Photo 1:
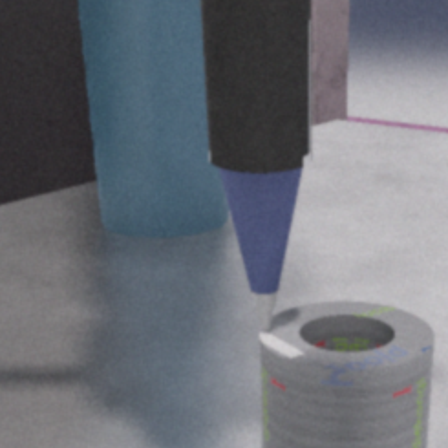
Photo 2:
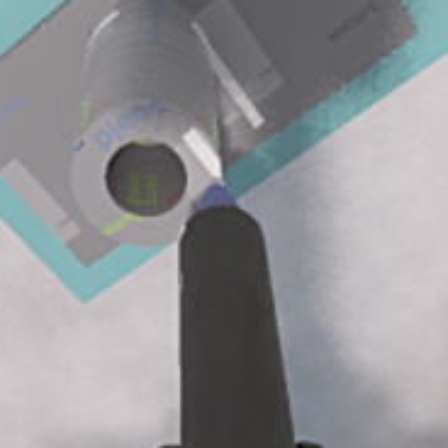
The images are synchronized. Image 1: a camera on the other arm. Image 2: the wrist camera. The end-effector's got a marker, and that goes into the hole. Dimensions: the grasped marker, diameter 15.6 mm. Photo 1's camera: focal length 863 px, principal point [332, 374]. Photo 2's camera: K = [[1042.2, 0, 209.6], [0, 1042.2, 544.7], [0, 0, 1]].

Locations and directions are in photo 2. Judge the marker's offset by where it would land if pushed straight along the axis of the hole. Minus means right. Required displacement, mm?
13.8 mm
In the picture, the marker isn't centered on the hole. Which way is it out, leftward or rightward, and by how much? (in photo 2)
Rightward, 13.8 mm
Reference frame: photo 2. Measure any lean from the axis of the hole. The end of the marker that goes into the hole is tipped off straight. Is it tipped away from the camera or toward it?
away
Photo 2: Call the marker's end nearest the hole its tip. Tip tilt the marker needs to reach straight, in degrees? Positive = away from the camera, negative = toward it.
-3°
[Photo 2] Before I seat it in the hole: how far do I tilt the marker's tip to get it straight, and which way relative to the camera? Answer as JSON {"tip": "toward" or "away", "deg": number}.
{"tip": "toward", "deg": 3}
